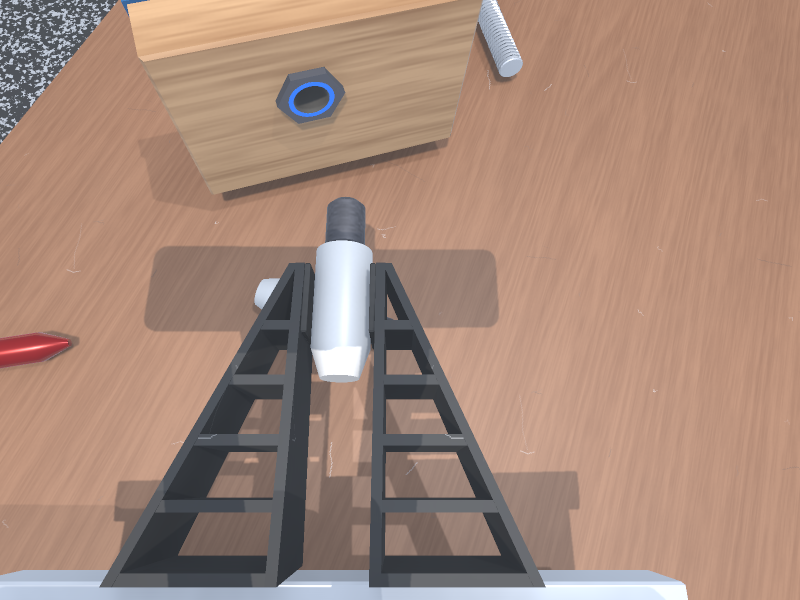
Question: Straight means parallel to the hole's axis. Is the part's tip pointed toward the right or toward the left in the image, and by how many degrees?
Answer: Toward the right, 18.3°
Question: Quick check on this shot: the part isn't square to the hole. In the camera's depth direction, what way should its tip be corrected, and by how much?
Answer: Toward the camera, 2.6°
